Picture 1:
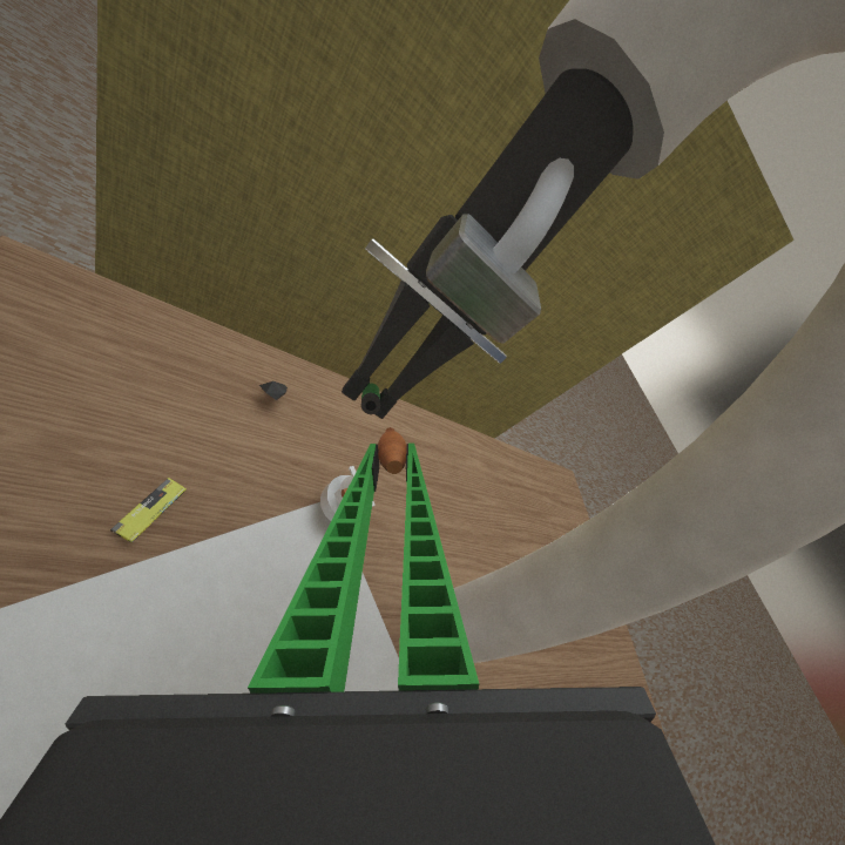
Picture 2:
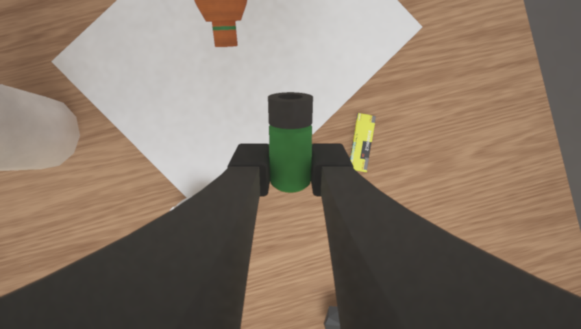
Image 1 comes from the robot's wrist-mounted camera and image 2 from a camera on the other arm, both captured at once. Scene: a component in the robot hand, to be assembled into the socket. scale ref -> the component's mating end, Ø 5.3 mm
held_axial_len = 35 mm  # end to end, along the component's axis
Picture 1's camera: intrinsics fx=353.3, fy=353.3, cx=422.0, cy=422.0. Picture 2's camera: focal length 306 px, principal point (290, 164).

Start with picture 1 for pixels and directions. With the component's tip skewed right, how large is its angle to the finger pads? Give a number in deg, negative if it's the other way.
-8
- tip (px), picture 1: (390, 431)
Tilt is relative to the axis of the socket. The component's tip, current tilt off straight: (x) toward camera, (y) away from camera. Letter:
x
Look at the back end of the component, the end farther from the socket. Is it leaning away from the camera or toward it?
Away
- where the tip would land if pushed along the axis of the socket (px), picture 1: (389, 422)
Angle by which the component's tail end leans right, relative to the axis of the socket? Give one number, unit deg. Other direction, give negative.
1
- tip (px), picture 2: (226, 46)
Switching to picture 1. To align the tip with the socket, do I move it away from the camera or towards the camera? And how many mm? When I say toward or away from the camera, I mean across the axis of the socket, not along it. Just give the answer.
towards, 11.2 mm
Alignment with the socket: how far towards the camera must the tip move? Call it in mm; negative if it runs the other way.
11.2
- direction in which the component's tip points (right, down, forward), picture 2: [0.04, 0.92, 0.40]
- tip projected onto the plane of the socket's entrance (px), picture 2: (230, 94)
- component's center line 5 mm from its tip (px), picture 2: (223, 23)
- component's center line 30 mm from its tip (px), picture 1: (393, 461)
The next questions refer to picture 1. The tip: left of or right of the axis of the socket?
right
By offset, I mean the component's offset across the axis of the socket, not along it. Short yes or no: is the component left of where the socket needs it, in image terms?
No
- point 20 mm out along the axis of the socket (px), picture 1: (370, 421)
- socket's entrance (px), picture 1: (370, 405)
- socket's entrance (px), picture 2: (290, 96)
